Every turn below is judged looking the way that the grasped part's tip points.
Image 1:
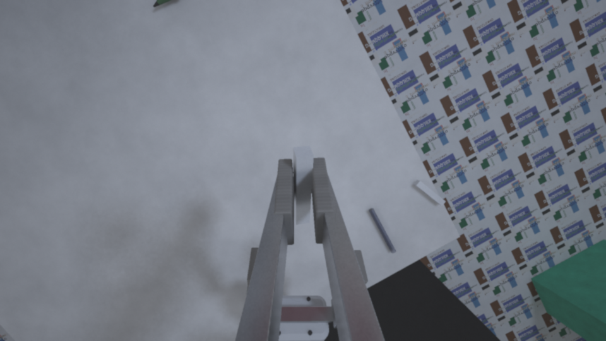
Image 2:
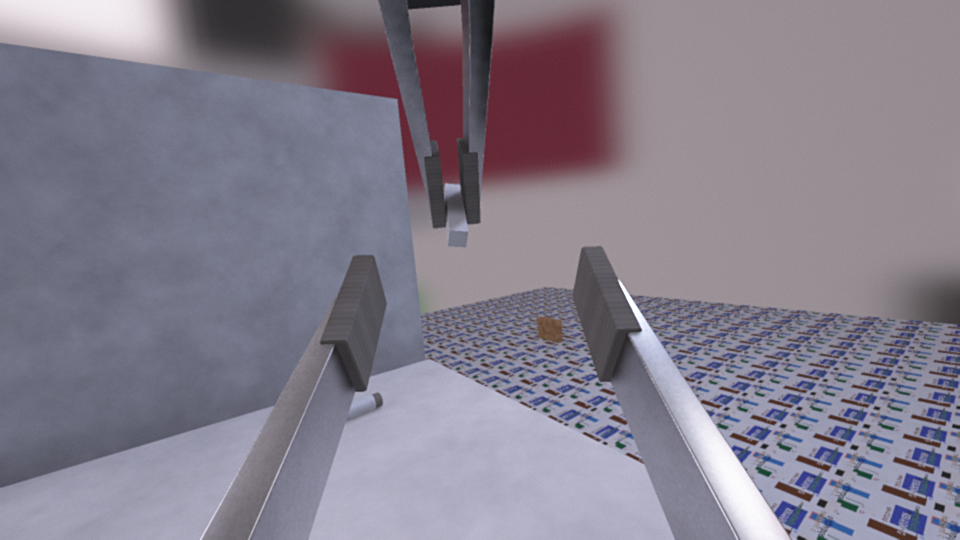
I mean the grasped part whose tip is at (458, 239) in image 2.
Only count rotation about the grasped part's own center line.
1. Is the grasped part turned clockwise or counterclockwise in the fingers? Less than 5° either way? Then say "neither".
Counterclockwise
